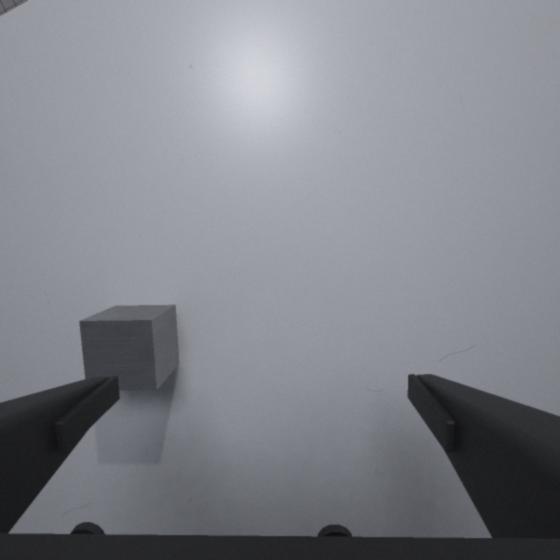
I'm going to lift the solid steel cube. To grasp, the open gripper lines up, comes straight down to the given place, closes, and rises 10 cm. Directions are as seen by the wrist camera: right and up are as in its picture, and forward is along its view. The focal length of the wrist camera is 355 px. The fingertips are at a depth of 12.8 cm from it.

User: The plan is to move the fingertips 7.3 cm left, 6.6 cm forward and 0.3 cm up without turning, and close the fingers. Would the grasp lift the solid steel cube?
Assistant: Yes
